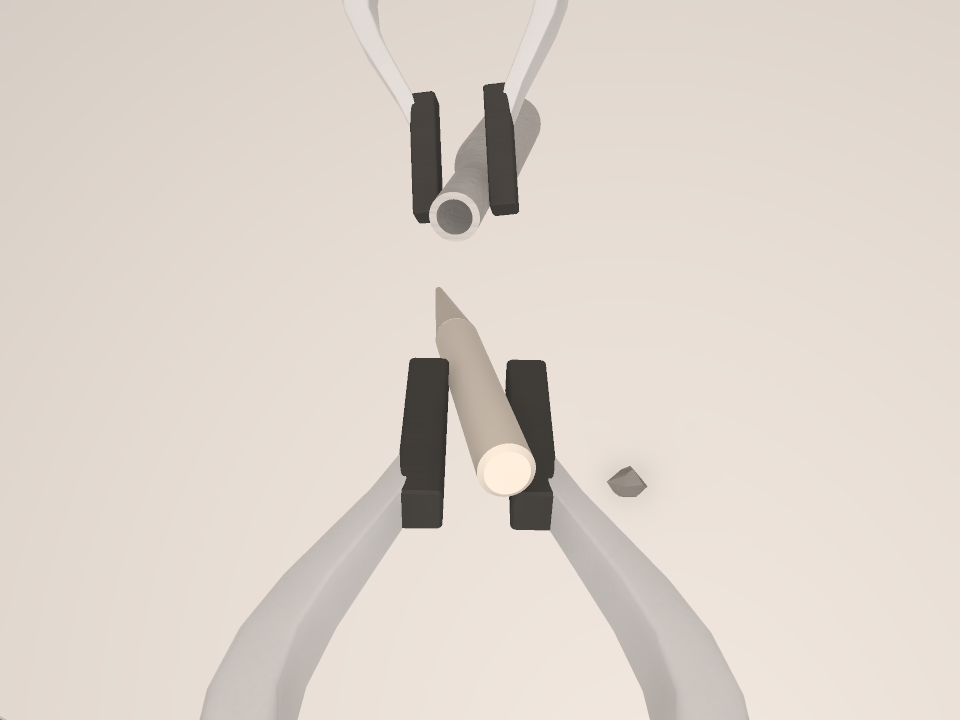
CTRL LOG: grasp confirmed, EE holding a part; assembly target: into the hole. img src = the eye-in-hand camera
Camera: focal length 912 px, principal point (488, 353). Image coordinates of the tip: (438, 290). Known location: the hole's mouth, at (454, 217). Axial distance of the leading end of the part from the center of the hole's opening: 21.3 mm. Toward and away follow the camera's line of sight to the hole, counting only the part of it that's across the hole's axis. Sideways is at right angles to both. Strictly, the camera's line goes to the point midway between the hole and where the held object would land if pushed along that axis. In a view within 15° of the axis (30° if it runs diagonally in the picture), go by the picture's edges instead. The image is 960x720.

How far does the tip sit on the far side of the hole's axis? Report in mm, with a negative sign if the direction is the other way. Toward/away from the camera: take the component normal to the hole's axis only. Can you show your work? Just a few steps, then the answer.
Tip at (438, 290), hole at (454, 217)
Gap along the axis ≈ 21.3 mm
Pushed straight in, it lands at (453, 263)
Its miss has a component of 39.6 px away from the camera
Scale that way ≈ 3.28 px/mm
Offset = 39.6 / 3.28 = 12.1 mm
Final answer: 12.1

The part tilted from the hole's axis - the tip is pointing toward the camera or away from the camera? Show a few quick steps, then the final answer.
Tip at (438, 290)
50 mm back along its center line: (464, 357)
If it were straight, that would be at (391, 375)
The difference has a component of 45.7 px toward the camera
At about 4.02 px/mm, that's 45.7 / 4.02 = 11.4 mm
Its rear end leans asin(11.4 / 50) = 13° that way, so its tip points away from the camera
Final answer: Away

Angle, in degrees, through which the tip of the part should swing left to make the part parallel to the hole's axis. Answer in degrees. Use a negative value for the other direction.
-13

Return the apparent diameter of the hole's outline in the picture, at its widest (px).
37 px

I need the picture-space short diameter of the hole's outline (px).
34 px

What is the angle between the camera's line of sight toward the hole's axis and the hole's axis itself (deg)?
21°

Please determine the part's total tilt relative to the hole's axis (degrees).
19°
